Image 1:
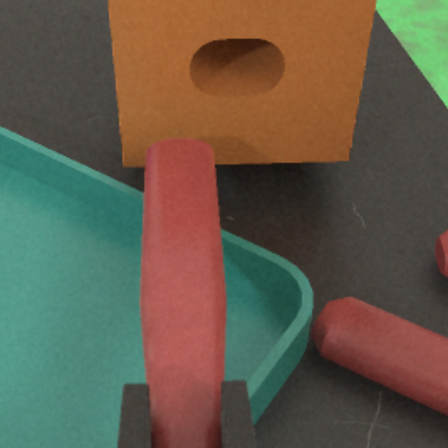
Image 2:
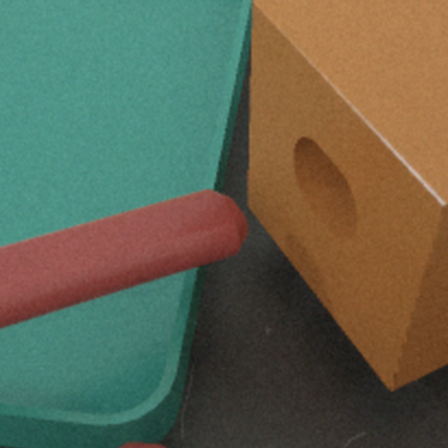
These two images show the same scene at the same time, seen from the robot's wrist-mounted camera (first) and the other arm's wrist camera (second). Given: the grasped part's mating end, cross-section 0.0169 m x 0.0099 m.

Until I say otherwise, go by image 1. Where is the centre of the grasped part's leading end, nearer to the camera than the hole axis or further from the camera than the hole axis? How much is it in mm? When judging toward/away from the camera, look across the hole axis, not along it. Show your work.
Image 1: leading end at [179, 148], hole at [237, 68]
Image 2: leading end at [236, 217], hole at [324, 189]
Let g be the gap along the axis, d the offset away from image 1's camera, and s the offset to the right in image 1
s ≈ -15.7 mm
In image 1 it looks 17.2 mm out along the axis: 0.55 g + 0.83 d + 0.06 s = 17.2
In image 2 it looks 19.6 mm out along the axis: 0.9 g + 0.31 d - 0.3 s = 19.6
Solving: g = 11.7 mm, d = 14.1 mm
Final answer: 14.1 mm further
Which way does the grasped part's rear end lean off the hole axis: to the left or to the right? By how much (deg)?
0°
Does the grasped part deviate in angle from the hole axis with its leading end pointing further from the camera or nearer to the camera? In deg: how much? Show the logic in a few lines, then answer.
If it were straight, the grasped part would be seen about 39° from end-on
It's seen about 32° from end-on
Its rear end leans 39 - 32 = 7° nearer to the camera, so its leading end points further from the camera
Final answer: 7° further
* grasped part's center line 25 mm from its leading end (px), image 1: [180, 207]
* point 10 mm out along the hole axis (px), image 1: [240, 92]
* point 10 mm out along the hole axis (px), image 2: [280, 206]
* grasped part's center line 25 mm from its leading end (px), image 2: [131, 248]
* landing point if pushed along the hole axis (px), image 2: [282, 199]
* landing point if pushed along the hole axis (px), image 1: [178, 120]
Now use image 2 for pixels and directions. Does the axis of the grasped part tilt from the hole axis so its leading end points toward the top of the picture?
no
